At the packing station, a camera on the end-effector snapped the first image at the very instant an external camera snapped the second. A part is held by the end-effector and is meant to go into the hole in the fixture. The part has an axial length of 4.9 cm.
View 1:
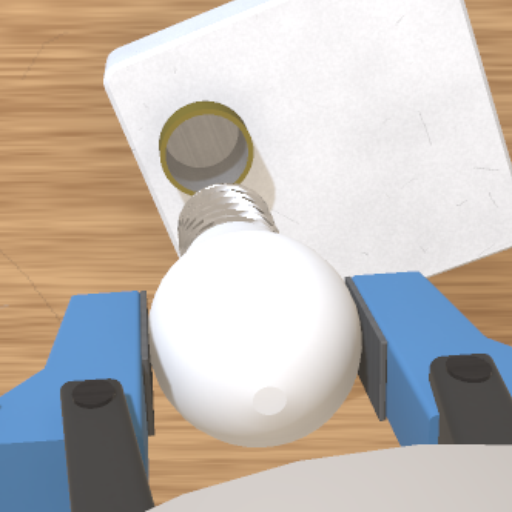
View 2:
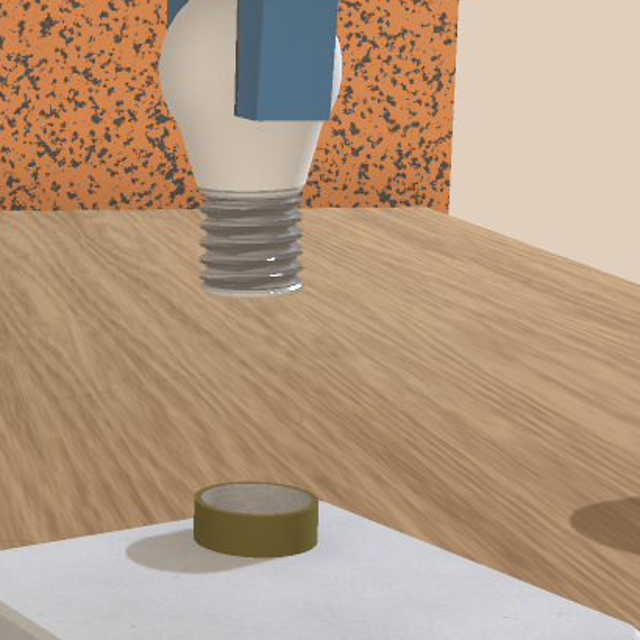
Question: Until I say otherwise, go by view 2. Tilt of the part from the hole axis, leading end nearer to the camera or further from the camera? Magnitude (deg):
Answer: Further, 1°

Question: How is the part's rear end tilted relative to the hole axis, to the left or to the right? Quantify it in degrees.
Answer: Left, 2°
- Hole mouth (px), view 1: (206, 154)
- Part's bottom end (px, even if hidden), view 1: (224, 224)
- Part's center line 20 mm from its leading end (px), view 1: (238, 280)
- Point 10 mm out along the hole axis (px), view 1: (211, 169)
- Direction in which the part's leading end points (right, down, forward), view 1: [-0.01, -0.33, 0.94]
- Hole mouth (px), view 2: (256, 498)
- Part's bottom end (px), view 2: (251, 290)
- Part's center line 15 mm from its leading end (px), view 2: (250, 197)
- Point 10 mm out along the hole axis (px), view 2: (257, 439)
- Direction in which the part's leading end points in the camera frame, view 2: [0.02, 0.98, 0.19]
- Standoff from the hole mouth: 35 mm
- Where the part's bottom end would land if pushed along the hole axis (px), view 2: (245, 498)
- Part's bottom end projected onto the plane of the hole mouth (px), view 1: (206, 162)
